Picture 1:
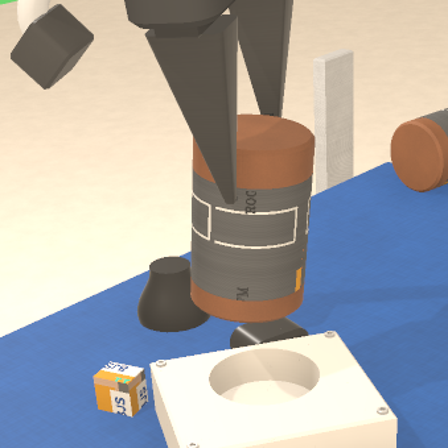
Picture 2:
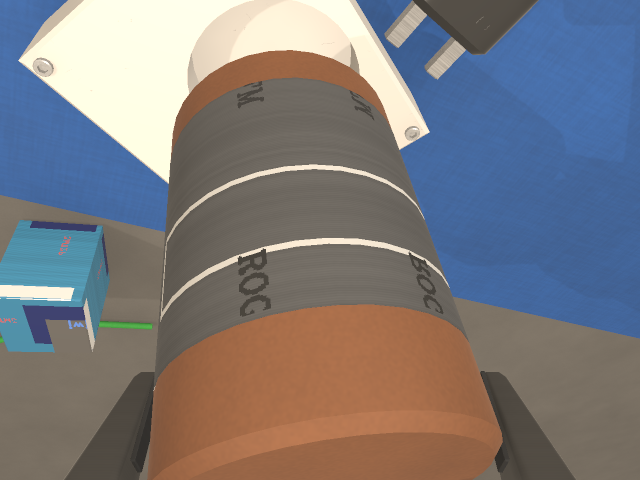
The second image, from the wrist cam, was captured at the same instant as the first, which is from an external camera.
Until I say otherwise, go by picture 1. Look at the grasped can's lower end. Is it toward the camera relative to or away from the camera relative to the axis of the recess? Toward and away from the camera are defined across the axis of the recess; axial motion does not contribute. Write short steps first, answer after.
Picture 1: leading end at (246, 298), recess at (264, 375)
Picture 2: leading end at (282, 144), recess at (275, 87)
Let g be the gap along the axis, d the offset away from picture 1's camera, and s the offset to the right in picture 1
s ≈ -6.7 mm
In picture 1 it looks 39.7 mm out along the axis: 0.86 g + 0.51 d = 39.7
In picture 2 it looks 0.5 mm across the axis (right is positive): 0.94 d + 0.33 s = 0.5
Solving: g = 44.5 mm, d = 2.9 mm
Final answer: Away
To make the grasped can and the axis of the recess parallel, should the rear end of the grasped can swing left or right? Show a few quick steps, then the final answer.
Leading end at (246, 298)
50 mm back along its center line: (251, 206)
If it were straight, that would be at (241, 206)
The difference has a component of 10.0 px right
At about 2.07 px/mm, that's 10.0 / 2.07 = 4.8 mm
Its rear end leans asin(4.8 / 50) = 6° that way, so its leading end points left
Final answer: Left
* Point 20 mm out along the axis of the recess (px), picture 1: (262, 342)
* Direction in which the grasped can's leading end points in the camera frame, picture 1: [-0.04, 0.85, 0.53]
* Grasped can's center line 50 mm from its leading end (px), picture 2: (304, 299)
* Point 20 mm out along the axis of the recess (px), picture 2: (278, 118)
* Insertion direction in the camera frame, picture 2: [-0.11, -0.71, 0.70]
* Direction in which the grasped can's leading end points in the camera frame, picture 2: [-0.14, -0.77, 0.63]
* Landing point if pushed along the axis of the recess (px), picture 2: (275, 67)
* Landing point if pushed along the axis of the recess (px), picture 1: (251, 373)
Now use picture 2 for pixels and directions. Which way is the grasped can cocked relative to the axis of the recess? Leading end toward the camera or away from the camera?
Toward
